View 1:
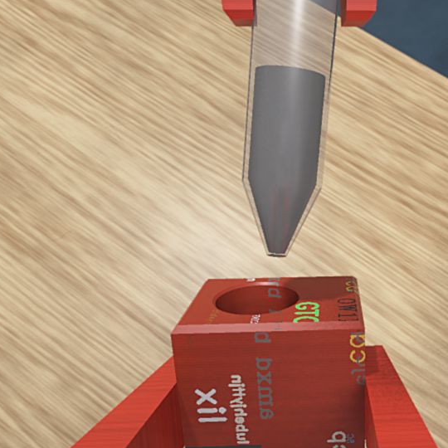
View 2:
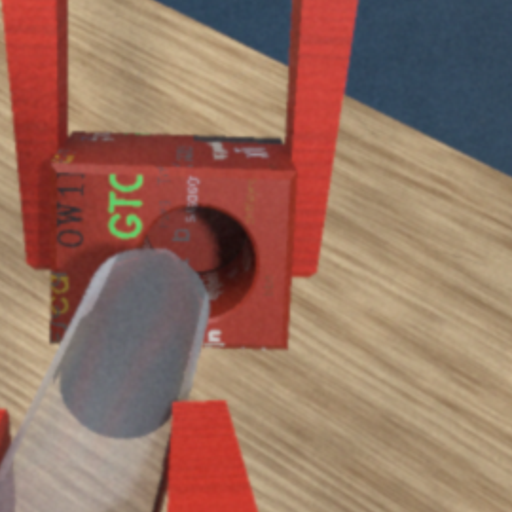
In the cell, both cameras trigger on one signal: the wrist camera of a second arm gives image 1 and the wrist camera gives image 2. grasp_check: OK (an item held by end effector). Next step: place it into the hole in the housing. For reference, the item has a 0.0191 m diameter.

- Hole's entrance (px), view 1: [257, 297]
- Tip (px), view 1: [276, 255]
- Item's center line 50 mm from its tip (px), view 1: [293, 40]
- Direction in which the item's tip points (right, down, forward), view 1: [-0.10, 0.98, 0.15]
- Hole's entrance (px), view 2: [197, 264]
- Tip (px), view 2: [163, 262]
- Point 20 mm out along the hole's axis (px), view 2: [198, 296]
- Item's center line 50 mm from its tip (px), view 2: [108, 414]
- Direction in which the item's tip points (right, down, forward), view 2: [0.09, -0.36, 0.93]
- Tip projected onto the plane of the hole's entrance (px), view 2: [165, 245]
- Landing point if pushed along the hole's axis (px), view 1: [279, 301]

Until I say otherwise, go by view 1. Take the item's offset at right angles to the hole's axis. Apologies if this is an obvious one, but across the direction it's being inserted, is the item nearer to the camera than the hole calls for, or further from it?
nearer

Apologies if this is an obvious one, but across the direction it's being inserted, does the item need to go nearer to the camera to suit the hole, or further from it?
further

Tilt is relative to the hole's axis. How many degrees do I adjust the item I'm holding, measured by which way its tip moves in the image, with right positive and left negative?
8°

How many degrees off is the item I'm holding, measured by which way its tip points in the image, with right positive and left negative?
-8°

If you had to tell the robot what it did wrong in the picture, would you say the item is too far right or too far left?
I'd say it's too far right.

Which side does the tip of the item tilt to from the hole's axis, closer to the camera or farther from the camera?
Closer

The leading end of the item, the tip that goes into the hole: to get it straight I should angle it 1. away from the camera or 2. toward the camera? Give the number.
1

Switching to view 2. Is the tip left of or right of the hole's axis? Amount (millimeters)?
Left, 5.7 mm
